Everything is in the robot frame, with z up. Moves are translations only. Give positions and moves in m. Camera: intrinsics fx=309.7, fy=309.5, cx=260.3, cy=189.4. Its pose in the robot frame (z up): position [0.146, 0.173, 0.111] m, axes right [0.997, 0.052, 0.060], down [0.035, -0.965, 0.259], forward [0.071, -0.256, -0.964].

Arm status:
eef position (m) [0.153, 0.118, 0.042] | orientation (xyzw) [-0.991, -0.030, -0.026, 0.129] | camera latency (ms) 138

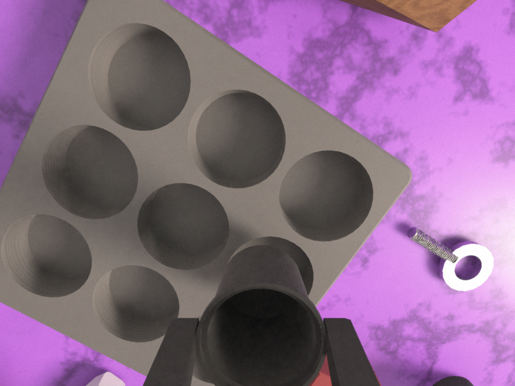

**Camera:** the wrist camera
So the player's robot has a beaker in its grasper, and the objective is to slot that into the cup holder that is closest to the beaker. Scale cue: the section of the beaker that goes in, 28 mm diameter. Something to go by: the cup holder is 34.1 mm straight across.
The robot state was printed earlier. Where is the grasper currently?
[0.153, 0.118, 0.042]

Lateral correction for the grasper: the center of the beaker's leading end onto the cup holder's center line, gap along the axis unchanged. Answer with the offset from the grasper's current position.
[0.003, -0.003, 0.000]
